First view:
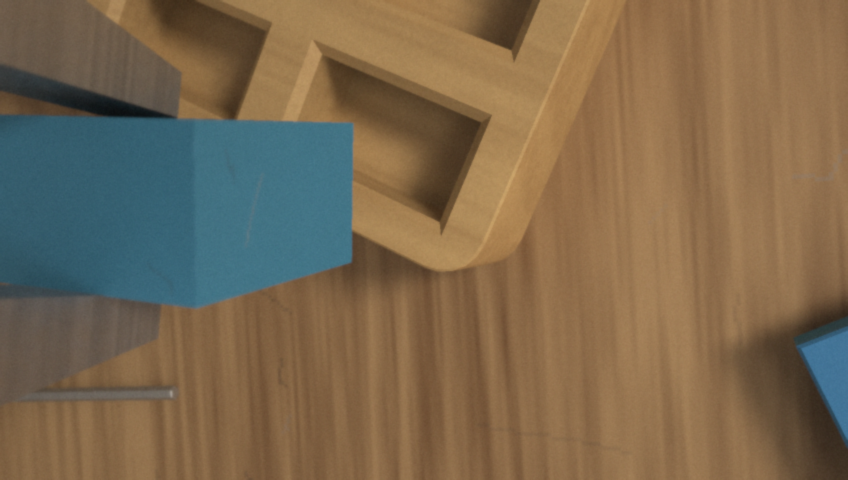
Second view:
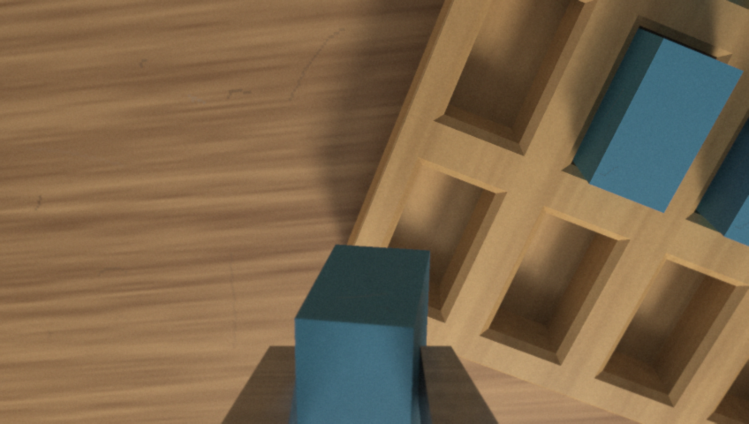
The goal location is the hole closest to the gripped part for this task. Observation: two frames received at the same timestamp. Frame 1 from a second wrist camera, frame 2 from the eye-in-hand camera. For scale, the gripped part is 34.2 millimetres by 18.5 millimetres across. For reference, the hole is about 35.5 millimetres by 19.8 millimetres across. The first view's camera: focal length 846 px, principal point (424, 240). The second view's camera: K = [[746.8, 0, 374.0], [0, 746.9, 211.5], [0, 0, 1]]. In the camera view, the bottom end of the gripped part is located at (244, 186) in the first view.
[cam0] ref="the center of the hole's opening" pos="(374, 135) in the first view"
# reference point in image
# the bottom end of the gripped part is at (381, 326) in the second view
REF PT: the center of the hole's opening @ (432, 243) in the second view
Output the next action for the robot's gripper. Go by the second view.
Swing the gripped part's rear end 5.3° right, pivoting on its leading end. Roll it 20.3° clockwise, as seen from its rear end. Shift the gripped part 11.0 mm right and 0.5 mm closer to the camera. Then push it straight in.
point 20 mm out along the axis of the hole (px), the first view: (324, 124)
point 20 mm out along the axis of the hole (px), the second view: (433, 276)
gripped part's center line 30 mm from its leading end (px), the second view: (355, 410)
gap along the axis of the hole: 43.4 mm
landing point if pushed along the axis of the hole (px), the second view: (388, 244)
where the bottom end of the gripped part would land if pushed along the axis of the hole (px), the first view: (374, 193)
